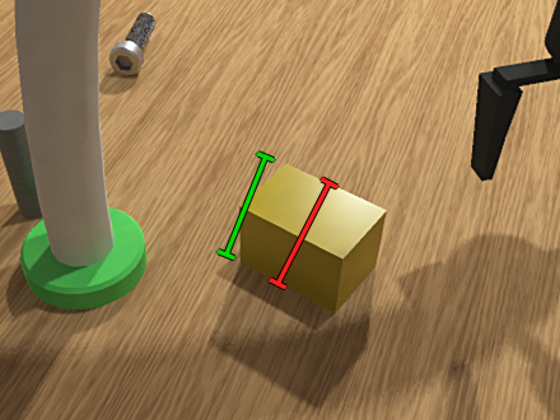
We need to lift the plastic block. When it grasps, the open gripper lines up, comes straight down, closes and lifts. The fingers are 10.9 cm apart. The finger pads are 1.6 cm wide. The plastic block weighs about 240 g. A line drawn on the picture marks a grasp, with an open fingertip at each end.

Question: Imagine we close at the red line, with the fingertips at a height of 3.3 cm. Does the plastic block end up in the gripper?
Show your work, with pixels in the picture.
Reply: Open fingertips: (277, 283) and (329, 183)
Way in: clear.
The fingers overlap it by 2.3 cm from their tips.
Width at the pads: 6.1 cm
Once gripped, the pads press on it about 15° from head-on.
Weight: about 240 g
Center of mass: (310, 237), 0.4 cm horizontally from the middle of where it's gripped
The pads can hold that.
Answer: Yes.
